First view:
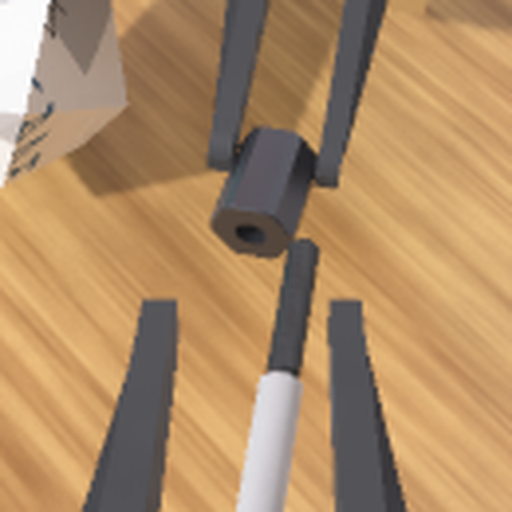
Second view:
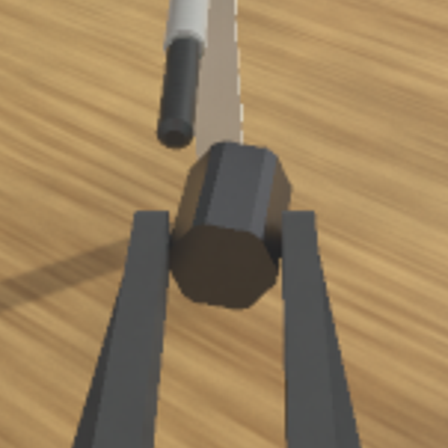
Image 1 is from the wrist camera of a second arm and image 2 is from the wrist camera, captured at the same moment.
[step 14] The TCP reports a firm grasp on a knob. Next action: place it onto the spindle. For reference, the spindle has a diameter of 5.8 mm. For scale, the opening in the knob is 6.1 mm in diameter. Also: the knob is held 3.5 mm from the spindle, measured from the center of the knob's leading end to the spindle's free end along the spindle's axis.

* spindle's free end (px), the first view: [305, 242]
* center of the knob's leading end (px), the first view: [250, 234]
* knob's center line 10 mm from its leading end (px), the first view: [265, 192]
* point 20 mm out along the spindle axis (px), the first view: [319, 153]
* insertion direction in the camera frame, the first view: [-0.15, 0.78, -0.61]
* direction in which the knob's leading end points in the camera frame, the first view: [-0.26, 0.74, -0.62]
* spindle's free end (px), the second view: [174, 138]
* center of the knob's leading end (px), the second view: [240, 181]
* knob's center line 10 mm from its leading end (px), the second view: [231, 223]
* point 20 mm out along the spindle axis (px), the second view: [166, 220]
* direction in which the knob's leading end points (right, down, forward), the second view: [0.12, -0.51, 0.85]
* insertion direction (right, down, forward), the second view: [0.00, -0.50, 0.87]
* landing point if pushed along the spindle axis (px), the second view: [240, 167]
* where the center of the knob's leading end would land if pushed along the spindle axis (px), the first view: [247, 250]

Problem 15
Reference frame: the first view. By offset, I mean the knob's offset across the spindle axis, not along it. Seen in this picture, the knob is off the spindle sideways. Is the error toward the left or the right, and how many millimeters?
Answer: Toward the left, 9.8 mm

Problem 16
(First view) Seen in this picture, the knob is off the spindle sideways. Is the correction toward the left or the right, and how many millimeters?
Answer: Toward the right, 9.8 mm

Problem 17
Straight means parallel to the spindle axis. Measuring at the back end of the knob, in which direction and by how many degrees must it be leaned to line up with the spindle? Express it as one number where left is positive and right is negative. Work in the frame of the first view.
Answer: +7°

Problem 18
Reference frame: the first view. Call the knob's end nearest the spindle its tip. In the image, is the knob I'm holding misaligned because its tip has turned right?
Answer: No

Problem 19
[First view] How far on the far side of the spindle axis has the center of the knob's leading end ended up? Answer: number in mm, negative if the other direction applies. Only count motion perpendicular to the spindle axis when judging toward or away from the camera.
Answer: 5.8

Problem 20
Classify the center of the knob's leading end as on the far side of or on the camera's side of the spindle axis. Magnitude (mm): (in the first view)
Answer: 5.8 mm to the far side

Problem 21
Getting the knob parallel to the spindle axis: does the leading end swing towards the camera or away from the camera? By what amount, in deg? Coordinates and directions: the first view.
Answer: 1° away

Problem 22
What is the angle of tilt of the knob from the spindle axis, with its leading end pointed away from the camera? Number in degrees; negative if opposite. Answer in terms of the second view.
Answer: -2

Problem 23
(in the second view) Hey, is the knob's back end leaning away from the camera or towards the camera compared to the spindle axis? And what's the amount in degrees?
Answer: 2° away
